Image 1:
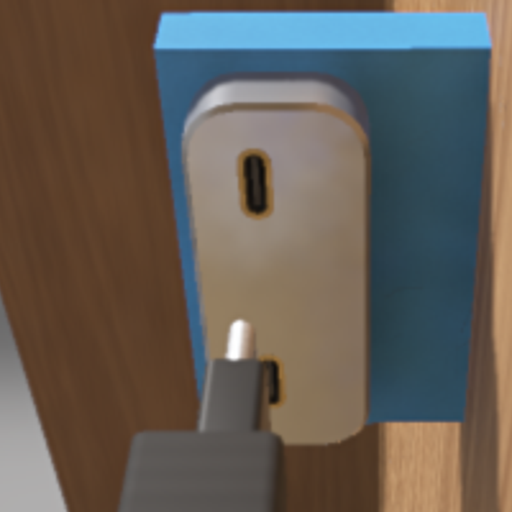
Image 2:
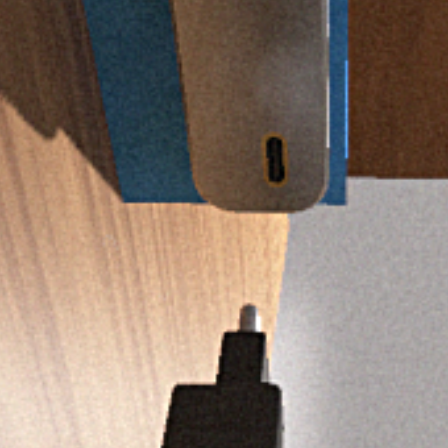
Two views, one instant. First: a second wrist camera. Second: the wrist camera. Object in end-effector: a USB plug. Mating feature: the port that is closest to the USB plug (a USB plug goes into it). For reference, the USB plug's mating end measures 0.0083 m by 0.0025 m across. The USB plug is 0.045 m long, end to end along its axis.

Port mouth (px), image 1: (255, 184)
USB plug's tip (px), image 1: (244, 353)
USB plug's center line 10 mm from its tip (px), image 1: (237, 418)
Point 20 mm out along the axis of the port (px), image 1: (247, 276)
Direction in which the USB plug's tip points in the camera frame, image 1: [-0.01, -0.70, 0.71]
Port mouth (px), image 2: (275, 160)
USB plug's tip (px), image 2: (251, 326)
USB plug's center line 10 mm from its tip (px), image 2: (245, 373)
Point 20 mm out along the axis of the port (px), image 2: (266, 225)
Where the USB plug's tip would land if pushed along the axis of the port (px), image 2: (270, 182)
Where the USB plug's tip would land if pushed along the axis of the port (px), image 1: (261, 154)
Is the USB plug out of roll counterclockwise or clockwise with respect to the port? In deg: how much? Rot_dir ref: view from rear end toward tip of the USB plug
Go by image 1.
0°
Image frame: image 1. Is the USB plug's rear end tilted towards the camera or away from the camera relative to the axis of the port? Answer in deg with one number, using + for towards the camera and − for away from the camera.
0
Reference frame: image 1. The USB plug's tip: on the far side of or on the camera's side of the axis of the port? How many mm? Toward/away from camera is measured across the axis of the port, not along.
Camera's side, 4 mm
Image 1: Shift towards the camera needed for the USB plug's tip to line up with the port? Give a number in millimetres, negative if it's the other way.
-4
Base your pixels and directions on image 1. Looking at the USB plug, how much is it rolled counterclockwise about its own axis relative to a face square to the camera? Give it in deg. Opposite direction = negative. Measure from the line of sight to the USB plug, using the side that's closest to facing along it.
9
